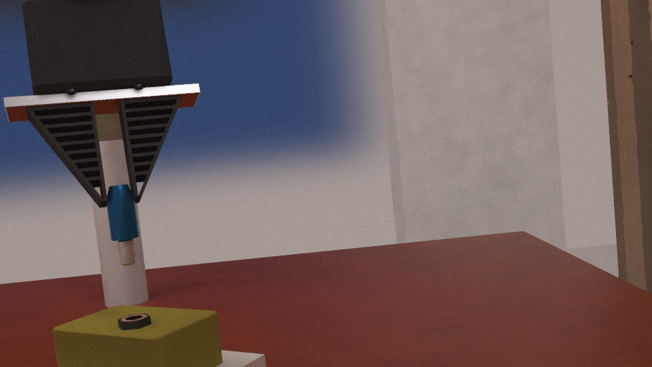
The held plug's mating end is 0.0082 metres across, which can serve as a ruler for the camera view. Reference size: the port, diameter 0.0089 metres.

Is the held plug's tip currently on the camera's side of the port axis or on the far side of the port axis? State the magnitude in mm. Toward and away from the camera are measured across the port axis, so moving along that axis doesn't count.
Can't tell exactly from this view: somewhere between 3.0 mm to the camera's side and 7.0 mm to the far side. I'd look again from closer, or from another side.

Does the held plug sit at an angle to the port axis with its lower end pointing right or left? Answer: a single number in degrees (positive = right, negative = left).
0

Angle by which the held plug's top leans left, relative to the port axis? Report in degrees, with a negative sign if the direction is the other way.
0

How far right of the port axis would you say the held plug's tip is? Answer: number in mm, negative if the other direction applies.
0.6
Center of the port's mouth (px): (134, 317)
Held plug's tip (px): (128, 264)
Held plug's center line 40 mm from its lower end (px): (118, 189)
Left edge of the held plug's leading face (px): (123, 265)
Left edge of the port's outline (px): (125, 319)
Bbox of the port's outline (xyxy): [125, 315, 142, 320]
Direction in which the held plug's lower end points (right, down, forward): [0.11, 0.99, 0.06]
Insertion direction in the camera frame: [0.10, 0.99, 0.08]
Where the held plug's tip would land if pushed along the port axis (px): (135, 316)
